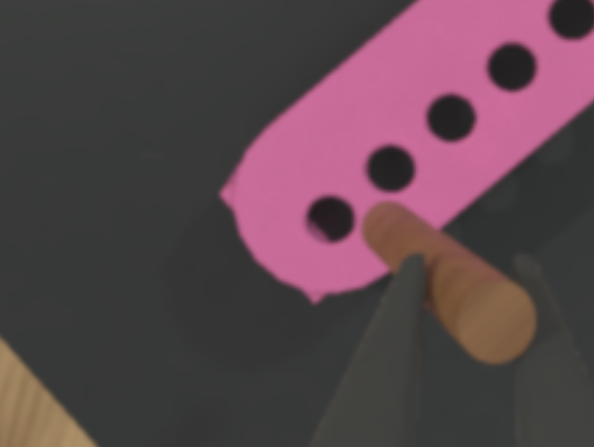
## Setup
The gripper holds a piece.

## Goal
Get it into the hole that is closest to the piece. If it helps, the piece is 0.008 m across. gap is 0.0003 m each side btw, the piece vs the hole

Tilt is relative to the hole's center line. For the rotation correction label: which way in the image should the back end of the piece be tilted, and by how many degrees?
Left, 10°

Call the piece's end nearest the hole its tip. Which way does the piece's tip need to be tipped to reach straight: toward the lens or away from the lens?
Toward the lens, by 12°.

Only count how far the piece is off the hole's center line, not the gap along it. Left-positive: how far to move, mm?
1.5 mm

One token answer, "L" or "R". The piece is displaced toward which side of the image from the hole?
R

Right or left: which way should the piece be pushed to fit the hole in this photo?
It should be pushed to the left.
